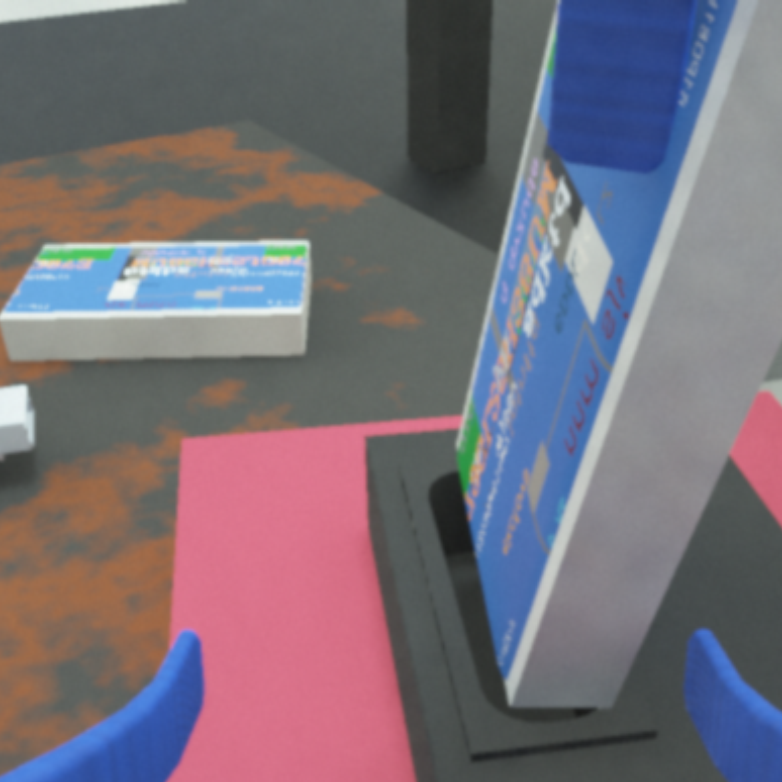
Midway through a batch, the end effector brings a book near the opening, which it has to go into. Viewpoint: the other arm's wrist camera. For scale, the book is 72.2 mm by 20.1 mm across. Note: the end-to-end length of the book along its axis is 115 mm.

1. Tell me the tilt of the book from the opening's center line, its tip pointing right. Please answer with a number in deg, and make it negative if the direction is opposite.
-9.1

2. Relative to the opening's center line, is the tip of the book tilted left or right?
left

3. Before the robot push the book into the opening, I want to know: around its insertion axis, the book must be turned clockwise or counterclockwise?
Counterclockwise

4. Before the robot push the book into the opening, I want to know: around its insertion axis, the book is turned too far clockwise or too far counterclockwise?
Too far clockwise

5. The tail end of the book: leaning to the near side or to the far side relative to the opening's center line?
near side

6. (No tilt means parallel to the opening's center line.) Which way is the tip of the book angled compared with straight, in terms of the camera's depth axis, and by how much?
Away from the camera, 3.0°

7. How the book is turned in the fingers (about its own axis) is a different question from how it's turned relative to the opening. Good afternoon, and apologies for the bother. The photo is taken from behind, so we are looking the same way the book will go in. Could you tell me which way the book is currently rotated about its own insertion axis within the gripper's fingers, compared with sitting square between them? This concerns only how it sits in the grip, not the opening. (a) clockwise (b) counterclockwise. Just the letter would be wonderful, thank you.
b

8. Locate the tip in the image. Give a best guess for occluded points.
(523, 557)

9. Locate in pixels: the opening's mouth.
(508, 576)

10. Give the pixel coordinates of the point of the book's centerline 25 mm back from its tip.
(554, 460)

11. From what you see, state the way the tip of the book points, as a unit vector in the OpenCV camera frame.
[-0.15, 0.74, 0.66]

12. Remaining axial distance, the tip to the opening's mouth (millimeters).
5 mm

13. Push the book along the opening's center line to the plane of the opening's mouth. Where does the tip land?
(522, 575)
